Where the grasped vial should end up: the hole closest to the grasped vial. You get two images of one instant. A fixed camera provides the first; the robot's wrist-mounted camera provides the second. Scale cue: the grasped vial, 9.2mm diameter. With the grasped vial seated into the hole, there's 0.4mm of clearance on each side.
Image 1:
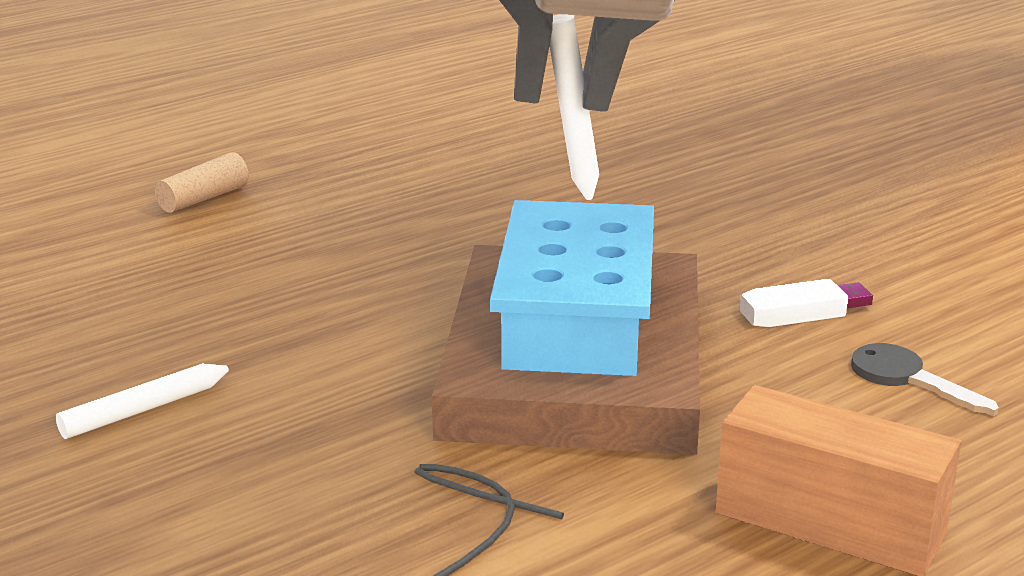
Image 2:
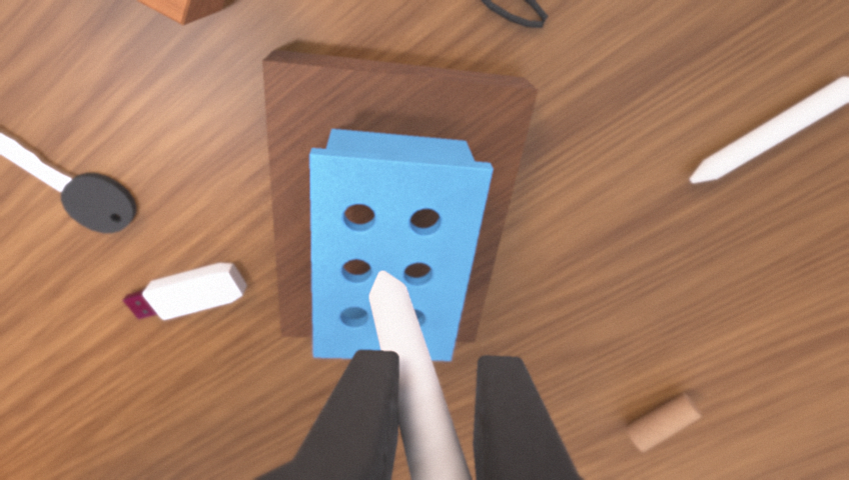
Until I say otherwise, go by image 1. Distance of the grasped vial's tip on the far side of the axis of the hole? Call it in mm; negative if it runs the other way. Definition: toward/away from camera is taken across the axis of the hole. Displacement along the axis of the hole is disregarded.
-1.1
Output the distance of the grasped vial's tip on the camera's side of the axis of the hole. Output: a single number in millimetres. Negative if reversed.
+1.1
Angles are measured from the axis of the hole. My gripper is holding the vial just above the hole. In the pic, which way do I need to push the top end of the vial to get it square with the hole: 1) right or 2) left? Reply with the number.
1
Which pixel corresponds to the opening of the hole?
(608, 276)
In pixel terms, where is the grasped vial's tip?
(589, 198)
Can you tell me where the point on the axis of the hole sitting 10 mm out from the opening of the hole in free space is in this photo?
(609, 250)
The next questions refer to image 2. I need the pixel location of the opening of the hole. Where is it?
(359, 218)
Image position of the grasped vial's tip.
(382, 274)
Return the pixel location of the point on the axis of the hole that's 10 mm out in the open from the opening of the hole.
(357, 236)
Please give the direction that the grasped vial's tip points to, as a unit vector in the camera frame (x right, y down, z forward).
[-0.25, -0.53, 0.81]
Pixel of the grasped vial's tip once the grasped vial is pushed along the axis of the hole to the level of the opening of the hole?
(382, 216)
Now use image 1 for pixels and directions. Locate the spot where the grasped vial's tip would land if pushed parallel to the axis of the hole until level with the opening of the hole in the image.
(587, 277)
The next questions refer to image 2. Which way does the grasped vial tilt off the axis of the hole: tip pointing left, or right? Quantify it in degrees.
Left, 9.7°
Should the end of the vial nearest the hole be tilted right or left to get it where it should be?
right
